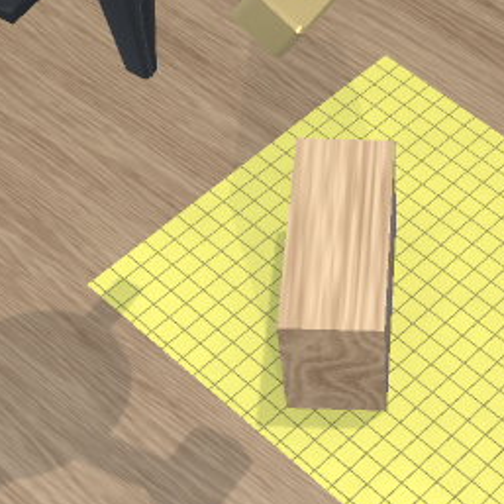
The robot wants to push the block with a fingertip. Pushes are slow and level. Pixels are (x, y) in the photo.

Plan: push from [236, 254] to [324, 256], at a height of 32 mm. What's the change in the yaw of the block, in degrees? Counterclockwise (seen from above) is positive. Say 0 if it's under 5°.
-20
